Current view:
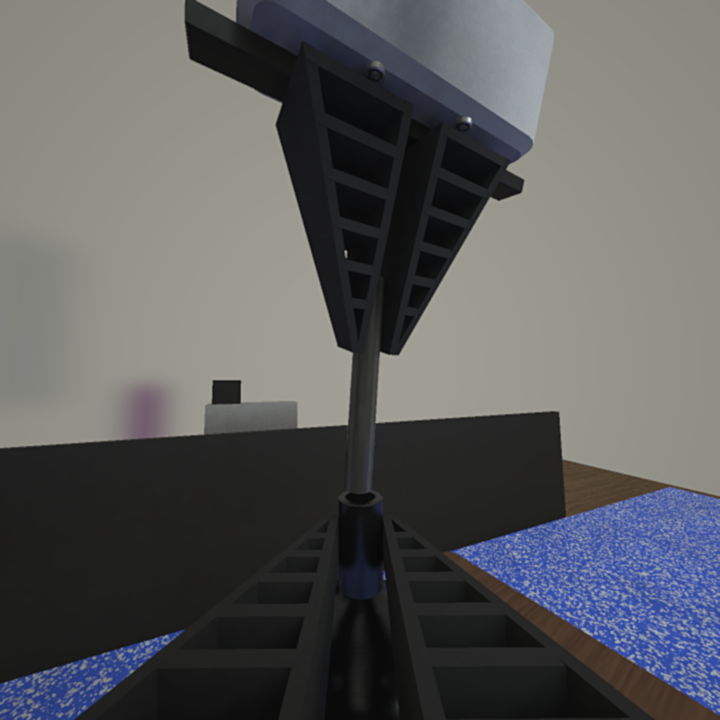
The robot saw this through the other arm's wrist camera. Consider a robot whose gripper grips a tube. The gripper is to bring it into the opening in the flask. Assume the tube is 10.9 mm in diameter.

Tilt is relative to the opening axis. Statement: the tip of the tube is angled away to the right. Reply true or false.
false
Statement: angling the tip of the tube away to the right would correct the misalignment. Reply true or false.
true
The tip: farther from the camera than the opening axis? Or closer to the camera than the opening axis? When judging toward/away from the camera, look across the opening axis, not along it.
Farther
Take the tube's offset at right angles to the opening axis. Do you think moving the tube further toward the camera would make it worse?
No
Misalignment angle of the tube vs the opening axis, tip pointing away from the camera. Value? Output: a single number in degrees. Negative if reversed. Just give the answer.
+6
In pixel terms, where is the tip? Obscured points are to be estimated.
(357, 487)
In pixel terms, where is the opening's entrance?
(360, 496)
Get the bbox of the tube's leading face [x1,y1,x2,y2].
[343, 481, 371, 493]
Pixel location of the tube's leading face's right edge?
(371, 488)
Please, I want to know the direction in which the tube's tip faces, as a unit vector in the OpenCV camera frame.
[-0.06, 1.00, -0.01]
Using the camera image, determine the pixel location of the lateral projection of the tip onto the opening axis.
(360, 488)
